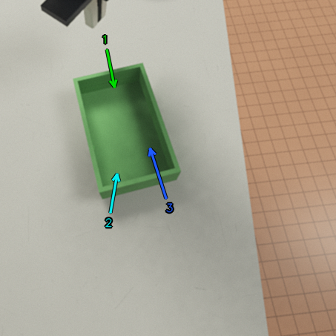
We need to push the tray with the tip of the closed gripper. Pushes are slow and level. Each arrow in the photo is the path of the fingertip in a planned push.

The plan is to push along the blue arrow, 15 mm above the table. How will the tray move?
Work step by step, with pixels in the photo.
The push goes from (165, 198) to (150, 149).
In the photo, it goes mostly up.
The center of mass is at (123, 130).
The push's line passes right of the center of mass.
Pushing up, right of the center of mass, turns it counterclockwise.
Answer: It slides, and turns counterclockwise by about 15° (seen from above).
